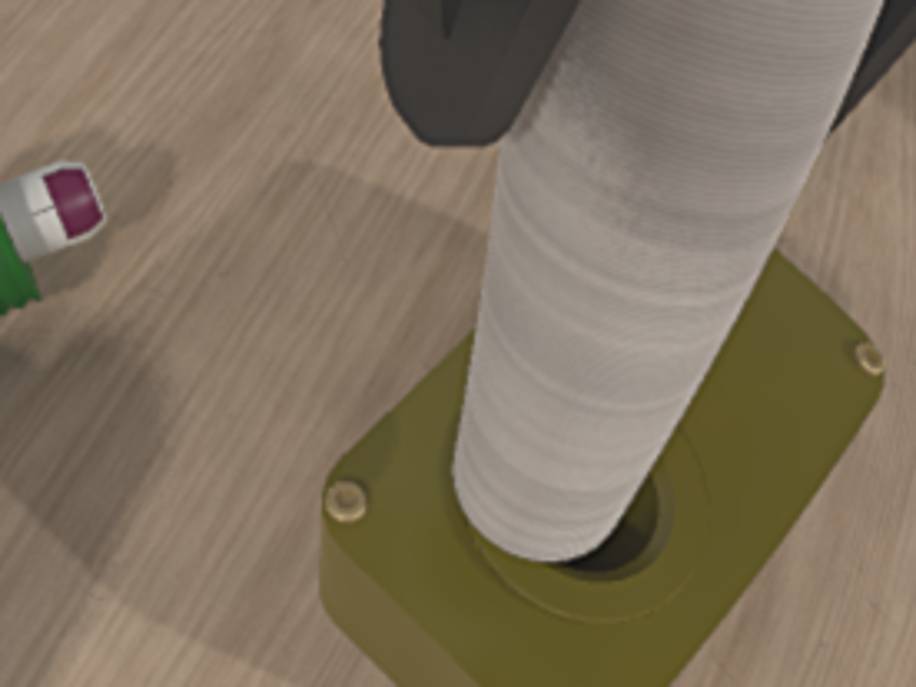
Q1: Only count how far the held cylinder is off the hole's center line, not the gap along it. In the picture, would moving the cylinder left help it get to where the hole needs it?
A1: No

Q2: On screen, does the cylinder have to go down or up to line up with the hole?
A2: Up

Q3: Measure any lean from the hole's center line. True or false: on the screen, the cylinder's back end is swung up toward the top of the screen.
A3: True

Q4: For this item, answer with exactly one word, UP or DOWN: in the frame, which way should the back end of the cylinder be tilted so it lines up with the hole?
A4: DOWN

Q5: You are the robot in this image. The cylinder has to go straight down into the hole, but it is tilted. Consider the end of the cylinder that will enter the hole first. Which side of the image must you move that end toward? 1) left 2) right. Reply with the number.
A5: 1

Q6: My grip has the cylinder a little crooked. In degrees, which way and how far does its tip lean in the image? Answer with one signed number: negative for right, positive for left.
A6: -3°
